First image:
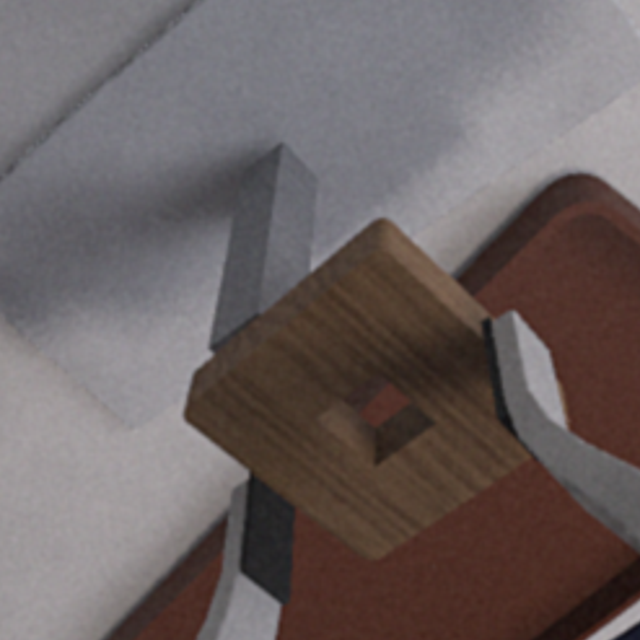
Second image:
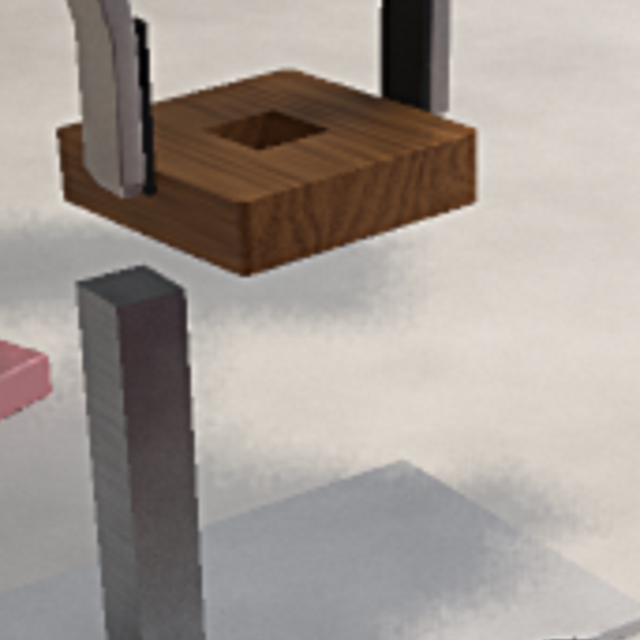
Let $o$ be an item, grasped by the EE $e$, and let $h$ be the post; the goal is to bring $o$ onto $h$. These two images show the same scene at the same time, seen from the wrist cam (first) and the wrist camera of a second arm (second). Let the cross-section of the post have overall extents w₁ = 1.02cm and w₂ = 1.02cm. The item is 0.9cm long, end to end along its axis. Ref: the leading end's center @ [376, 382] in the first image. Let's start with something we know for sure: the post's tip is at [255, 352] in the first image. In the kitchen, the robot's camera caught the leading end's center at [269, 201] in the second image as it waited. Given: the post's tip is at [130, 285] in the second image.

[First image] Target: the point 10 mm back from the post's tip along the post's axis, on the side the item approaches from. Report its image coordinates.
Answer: [250, 393]
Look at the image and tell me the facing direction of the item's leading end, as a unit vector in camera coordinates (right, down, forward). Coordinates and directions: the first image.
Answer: [0.03, -0.60, 0.80]
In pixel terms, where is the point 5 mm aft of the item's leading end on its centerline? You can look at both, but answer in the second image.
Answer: [267, 161]
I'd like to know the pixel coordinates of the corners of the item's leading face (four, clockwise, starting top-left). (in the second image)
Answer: [57, 199], [291, 133], [483, 202], [243, 279]
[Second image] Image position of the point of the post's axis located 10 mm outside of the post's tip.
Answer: [124, 208]
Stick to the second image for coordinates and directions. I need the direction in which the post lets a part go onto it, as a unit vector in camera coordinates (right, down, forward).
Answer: [-0.01, 0.81, 0.58]
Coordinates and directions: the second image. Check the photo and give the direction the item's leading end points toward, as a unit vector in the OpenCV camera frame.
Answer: [0.02, 0.82, 0.57]
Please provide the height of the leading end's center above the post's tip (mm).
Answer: 10.5
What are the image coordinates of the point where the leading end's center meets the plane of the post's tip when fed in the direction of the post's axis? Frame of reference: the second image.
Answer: [272, 281]
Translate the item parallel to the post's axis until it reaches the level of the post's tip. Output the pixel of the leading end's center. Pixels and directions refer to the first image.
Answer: [376, 339]
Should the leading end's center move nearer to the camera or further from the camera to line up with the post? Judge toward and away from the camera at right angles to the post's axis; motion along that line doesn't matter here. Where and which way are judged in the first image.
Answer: further
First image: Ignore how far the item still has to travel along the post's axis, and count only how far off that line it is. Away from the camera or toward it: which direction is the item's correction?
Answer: Away from the camera.
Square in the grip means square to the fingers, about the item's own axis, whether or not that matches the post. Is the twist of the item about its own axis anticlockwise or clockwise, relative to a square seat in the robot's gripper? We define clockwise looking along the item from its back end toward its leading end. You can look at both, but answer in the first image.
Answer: anticlockwise
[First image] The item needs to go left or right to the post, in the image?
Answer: Left
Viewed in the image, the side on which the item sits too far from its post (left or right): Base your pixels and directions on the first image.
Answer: Right
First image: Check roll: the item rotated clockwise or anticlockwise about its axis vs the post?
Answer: anticlockwise
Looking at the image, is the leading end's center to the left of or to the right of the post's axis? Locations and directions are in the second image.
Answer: right
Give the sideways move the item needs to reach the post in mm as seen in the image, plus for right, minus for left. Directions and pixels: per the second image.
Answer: -18.0 mm
